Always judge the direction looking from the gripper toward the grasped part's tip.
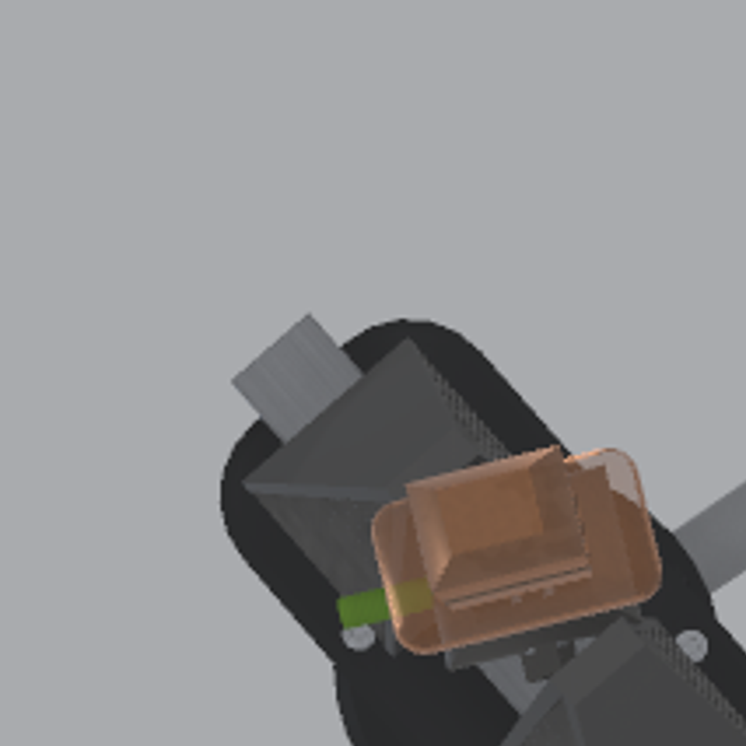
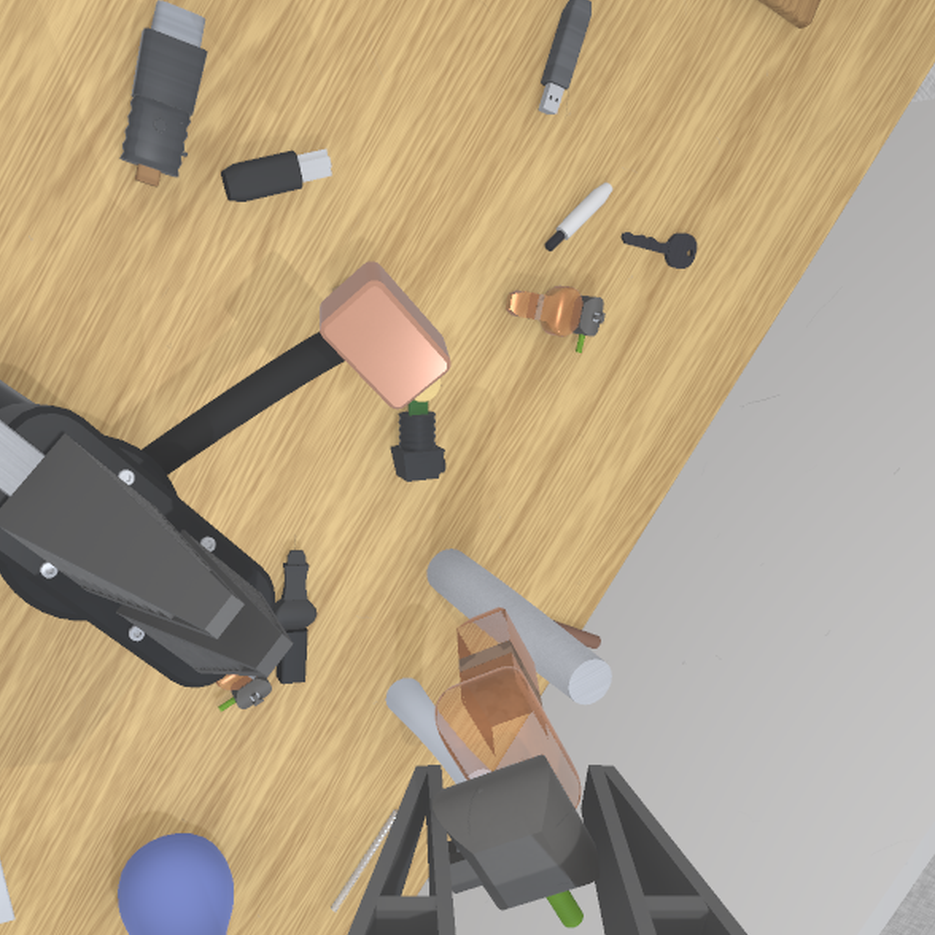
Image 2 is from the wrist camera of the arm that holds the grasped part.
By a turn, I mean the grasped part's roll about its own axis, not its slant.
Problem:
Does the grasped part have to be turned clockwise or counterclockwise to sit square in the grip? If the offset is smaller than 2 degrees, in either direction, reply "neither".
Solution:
Clockwise
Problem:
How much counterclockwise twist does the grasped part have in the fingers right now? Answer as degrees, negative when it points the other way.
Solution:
27.4
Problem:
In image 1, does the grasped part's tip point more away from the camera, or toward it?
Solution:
Toward
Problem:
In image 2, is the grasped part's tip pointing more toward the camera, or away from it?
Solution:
Away
